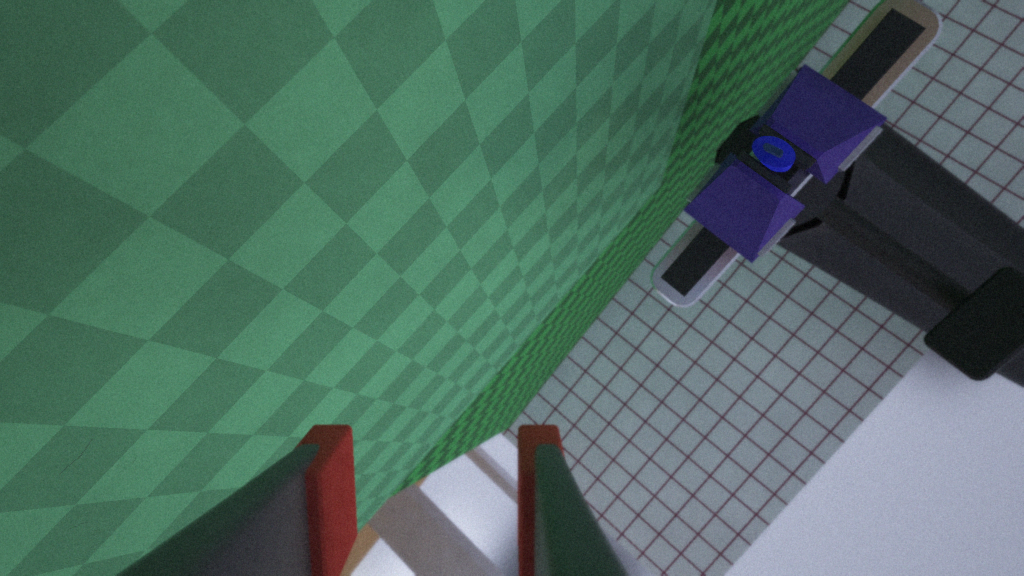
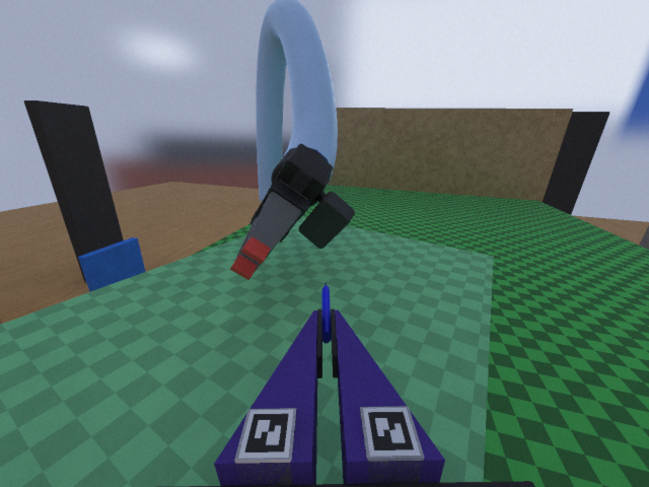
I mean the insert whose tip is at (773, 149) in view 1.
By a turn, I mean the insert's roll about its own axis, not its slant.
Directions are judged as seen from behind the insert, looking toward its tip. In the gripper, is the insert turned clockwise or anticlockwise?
Clockwise
